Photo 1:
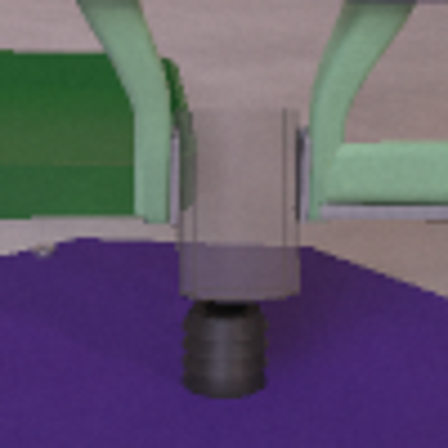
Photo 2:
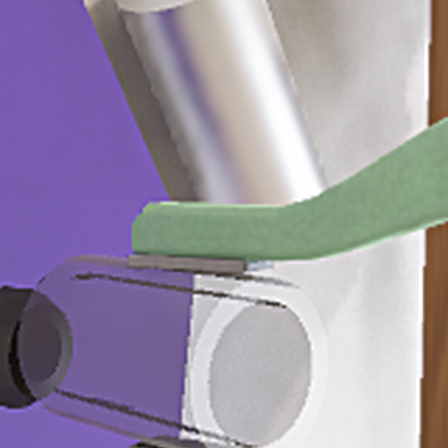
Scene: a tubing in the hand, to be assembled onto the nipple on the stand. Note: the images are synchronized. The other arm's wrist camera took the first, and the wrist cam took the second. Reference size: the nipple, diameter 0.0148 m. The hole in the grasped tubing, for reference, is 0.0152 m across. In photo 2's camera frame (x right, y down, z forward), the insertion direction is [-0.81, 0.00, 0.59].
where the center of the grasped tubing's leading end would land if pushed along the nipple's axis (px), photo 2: (61, 332)
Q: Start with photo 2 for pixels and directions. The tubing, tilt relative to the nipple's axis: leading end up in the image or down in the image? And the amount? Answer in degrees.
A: up, 3.4°
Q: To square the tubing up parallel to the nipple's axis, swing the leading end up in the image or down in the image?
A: down
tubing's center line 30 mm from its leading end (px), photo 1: (237, 112)
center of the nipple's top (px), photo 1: (226, 307)
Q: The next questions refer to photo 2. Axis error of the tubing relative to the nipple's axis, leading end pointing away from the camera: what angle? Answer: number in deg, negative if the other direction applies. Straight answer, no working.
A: 13.0
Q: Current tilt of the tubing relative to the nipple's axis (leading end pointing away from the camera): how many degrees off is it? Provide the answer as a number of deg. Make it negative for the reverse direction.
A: 13.0
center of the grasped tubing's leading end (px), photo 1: (239, 293)
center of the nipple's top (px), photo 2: (41, 350)
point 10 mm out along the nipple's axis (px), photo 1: (227, 251)
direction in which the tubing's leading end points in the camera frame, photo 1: [0.00, 1.00, 0.06]
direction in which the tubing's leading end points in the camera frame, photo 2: [-0.65, -0.01, 0.76]
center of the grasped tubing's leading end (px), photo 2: (85, 335)
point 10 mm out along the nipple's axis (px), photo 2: (105, 359)
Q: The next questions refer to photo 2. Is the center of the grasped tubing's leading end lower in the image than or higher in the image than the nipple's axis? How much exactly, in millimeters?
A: higher, 2.5 mm
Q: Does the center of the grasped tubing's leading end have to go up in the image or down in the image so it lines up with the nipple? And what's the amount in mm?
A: down, 2.5 mm
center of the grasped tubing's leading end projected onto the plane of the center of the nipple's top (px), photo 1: (238, 315)
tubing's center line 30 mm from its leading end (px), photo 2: (258, 373)
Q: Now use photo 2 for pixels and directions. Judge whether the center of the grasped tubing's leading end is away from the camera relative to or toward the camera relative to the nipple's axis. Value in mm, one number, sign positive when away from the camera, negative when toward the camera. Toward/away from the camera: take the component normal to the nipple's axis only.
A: 3.2
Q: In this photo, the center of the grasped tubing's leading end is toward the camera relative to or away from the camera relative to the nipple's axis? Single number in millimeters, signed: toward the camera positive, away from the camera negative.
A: -3.2
